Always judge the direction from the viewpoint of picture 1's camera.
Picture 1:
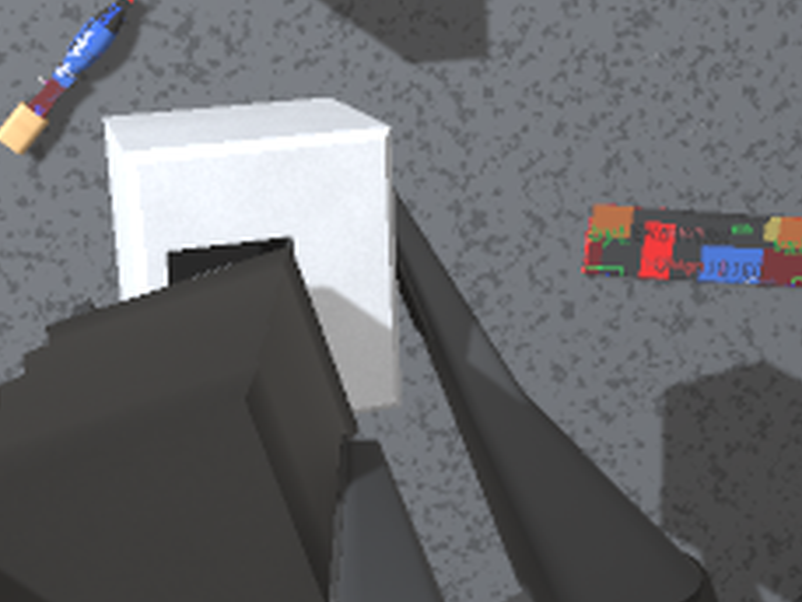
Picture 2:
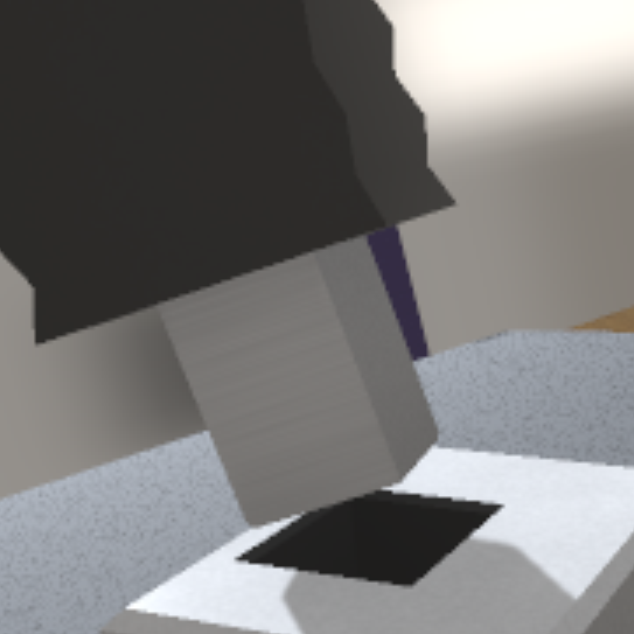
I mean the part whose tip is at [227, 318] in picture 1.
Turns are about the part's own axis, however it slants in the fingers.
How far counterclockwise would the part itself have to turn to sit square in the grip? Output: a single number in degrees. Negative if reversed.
-19
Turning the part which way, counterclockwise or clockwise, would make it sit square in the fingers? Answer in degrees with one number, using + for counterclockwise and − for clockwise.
-19
